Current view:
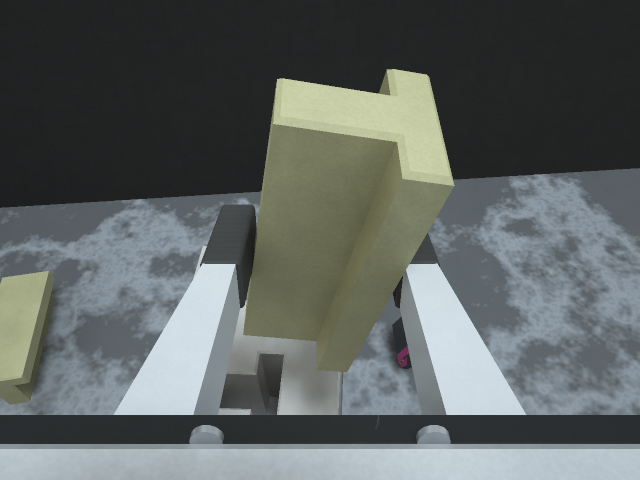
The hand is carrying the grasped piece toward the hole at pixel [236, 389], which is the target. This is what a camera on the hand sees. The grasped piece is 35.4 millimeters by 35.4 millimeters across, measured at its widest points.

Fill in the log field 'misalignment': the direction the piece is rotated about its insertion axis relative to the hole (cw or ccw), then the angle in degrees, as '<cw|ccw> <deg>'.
ccw 4

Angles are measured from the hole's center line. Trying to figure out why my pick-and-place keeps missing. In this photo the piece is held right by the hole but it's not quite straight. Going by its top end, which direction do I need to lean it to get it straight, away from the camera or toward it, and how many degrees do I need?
Away from the camera, 8°

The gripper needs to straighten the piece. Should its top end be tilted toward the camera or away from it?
away

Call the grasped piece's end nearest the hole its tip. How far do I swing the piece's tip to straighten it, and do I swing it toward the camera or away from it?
8°, toward the camera

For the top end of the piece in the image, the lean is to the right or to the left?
right

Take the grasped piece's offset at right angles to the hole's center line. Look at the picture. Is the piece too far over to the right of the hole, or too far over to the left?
right

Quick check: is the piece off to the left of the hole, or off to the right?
It's off to the right.

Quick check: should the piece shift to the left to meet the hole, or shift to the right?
It should shift to the left.
